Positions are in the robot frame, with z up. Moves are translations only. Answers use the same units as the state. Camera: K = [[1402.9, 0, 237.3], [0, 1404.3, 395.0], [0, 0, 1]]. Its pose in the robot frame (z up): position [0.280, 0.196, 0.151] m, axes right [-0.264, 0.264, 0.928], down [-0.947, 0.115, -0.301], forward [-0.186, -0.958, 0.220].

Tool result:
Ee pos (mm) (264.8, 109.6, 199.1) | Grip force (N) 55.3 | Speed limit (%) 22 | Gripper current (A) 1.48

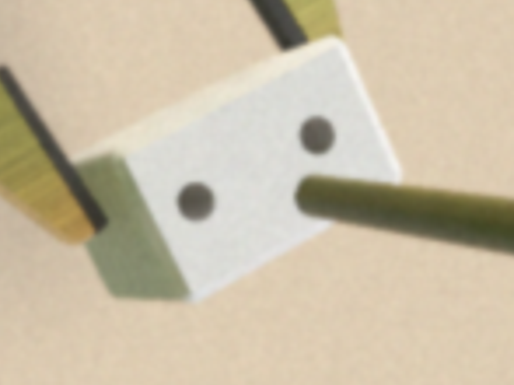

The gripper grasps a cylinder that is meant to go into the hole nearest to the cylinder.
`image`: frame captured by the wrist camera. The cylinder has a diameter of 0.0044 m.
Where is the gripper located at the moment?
(264.8, 109.6, 199.1)
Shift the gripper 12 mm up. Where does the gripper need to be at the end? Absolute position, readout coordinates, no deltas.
(264.8, 109.6, 211.1)
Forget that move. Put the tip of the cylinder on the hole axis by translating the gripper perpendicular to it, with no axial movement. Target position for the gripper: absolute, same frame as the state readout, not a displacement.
(266.2, 109.9, 196.1)
